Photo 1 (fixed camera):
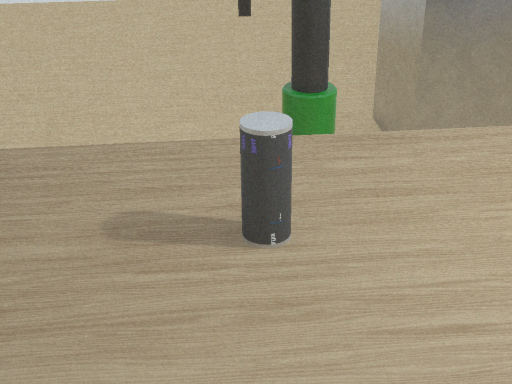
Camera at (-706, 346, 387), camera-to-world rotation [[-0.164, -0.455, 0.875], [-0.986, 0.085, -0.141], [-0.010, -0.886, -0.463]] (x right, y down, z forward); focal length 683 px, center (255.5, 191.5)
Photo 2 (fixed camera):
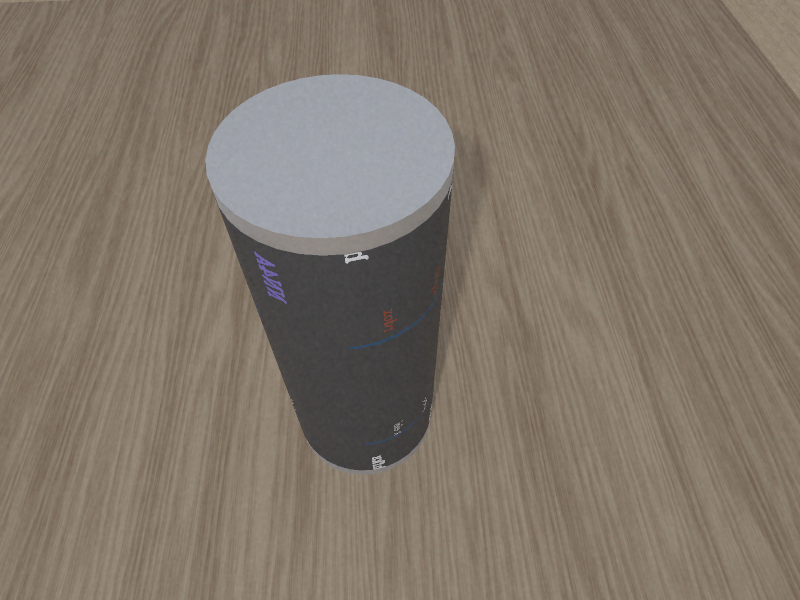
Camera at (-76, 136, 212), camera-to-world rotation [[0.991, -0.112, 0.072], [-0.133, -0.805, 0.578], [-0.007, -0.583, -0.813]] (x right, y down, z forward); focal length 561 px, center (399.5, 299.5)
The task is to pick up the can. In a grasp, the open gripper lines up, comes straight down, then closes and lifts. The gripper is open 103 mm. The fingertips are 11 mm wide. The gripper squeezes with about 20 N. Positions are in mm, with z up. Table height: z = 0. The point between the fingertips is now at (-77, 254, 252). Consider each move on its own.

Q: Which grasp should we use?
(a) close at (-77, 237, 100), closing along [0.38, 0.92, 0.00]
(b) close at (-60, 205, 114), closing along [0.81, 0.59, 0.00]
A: (a)
